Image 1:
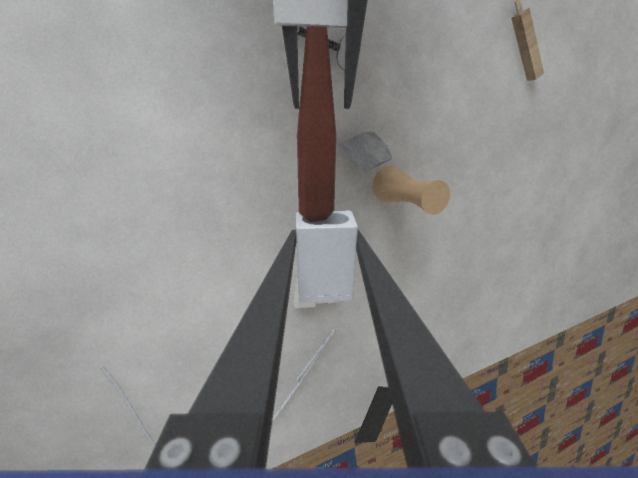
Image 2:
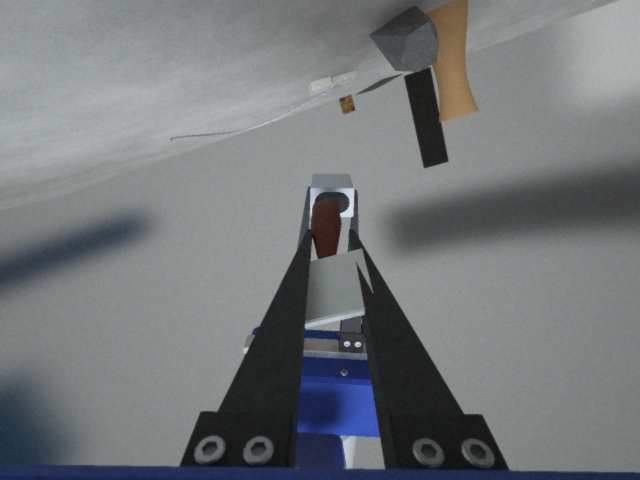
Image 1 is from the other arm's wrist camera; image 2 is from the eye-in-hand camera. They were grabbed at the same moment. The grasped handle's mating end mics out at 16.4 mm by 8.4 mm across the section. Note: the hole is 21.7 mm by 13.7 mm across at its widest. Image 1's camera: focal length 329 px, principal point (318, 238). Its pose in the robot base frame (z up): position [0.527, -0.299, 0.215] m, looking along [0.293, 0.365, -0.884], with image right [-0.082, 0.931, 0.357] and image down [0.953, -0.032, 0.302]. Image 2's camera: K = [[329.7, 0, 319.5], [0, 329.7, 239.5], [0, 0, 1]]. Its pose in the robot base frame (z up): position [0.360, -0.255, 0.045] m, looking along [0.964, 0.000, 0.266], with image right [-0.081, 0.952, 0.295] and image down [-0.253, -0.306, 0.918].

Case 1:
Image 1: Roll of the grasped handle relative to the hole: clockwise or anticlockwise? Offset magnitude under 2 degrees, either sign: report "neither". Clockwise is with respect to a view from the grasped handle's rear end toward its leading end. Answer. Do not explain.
anticlockwise

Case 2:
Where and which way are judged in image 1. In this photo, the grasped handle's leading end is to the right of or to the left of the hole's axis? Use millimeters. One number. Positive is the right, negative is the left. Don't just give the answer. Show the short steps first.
Leading end at (316, 219), hole at (325, 218)
Gap along the axis ≈ 0.2 mm
Pushed straight in, it lands at (316, 219)
Its miss has a component of 8.9 px to the left
Scale that way ≈ 2.19 px/mm
Offset = 8.9 / 2.19 = 4.1 mm
Answer: -4.1

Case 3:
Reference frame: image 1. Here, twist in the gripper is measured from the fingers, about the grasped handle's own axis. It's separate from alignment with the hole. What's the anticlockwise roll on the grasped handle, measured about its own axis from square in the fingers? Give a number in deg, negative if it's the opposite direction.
+16

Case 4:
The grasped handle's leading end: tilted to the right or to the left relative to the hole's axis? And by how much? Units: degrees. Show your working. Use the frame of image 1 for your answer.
Leading end at (316, 219)
50 mm back along its center line: (316, 99)
If it were straight, that would be at (316, 99)
The difference has a component of 0.5 px to the right
At about 2.59 px/mm, that's 0.5 / 2.59 = 0.2 mm
Its rear end leans asin(0.2 / 50) = 0° that way
Answer: 0 degrees
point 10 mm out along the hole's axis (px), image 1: (325, 197)
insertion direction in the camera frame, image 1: [0.00, 0.90, 0.44]
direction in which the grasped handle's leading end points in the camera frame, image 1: [0.00, 0.89, 0.45]
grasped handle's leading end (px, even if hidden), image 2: (325, 203)
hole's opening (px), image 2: (332, 202)
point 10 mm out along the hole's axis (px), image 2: (332, 207)
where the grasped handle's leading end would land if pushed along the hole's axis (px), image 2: (325, 203)
